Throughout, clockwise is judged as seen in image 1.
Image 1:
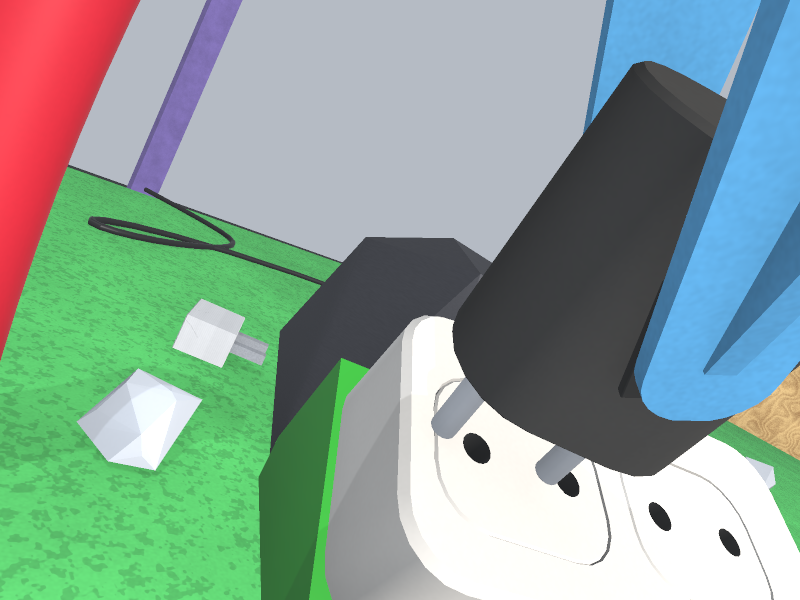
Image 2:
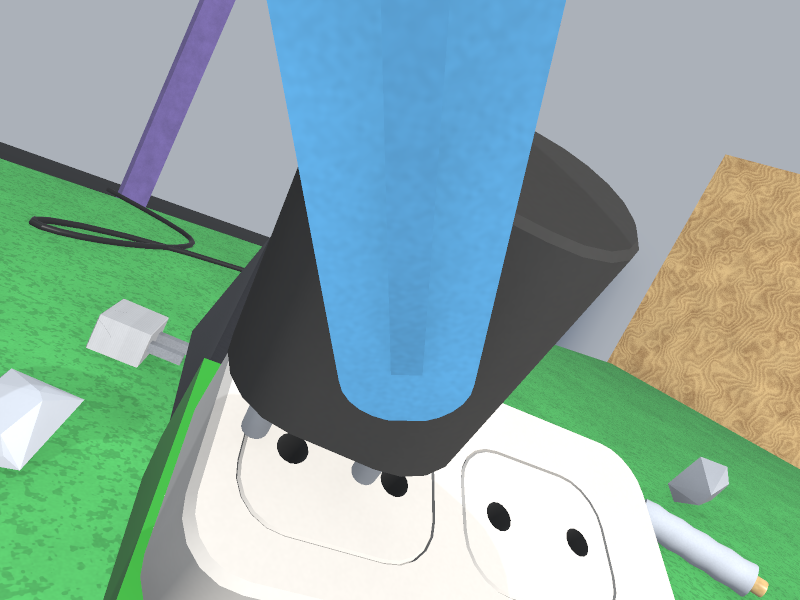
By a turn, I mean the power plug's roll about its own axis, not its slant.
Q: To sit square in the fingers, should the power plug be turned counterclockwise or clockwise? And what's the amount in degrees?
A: counterclockwise, 9°

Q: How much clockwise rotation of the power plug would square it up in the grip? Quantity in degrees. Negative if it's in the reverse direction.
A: -9
